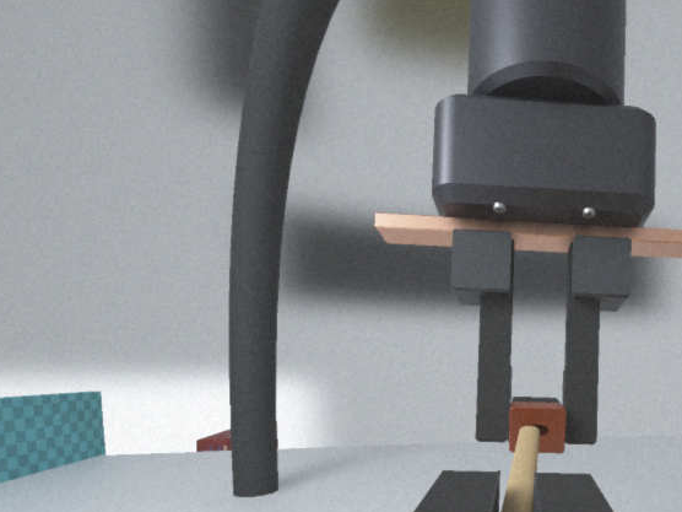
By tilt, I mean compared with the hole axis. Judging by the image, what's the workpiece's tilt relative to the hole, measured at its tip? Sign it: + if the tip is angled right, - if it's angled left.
3.7°

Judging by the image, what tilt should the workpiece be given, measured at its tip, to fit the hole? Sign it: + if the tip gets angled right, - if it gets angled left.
-3.7°

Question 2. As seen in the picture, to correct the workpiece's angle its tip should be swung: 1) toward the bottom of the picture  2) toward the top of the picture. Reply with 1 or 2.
1

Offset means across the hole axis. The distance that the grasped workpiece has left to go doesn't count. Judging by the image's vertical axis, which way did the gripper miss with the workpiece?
Up

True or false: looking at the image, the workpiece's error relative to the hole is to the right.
False

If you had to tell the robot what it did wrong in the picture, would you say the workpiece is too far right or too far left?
I'd say it's too far left.

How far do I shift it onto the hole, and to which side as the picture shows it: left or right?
3.1 mm to the right
